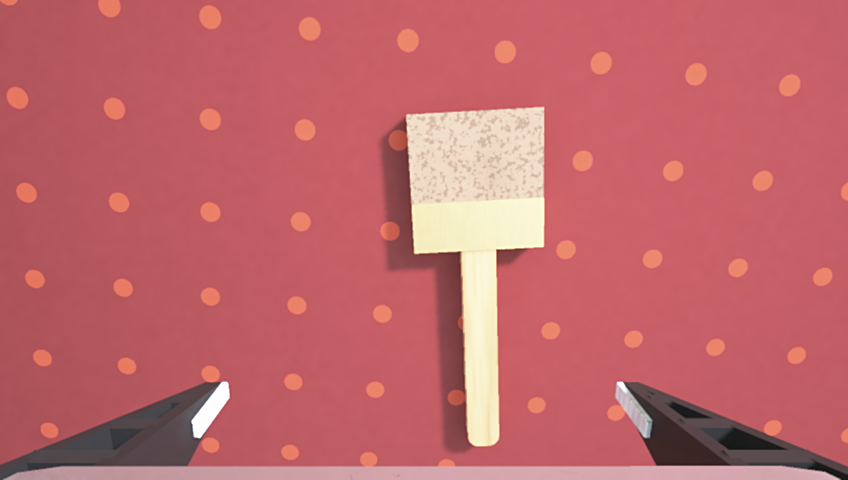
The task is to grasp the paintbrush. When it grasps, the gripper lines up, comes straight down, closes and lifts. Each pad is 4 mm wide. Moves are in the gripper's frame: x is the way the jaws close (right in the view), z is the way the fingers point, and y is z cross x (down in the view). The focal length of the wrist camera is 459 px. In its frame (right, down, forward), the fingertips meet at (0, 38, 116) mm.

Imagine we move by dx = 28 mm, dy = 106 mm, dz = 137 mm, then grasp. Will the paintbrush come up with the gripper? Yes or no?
Yes

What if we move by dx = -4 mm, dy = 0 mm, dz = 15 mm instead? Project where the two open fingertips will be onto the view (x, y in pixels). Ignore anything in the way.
(237, 359) and (580, 359)

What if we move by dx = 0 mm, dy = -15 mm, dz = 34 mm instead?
(268, 289) and (576, 289)

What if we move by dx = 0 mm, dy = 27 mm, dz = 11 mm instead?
(253, 449) and (590, 449)
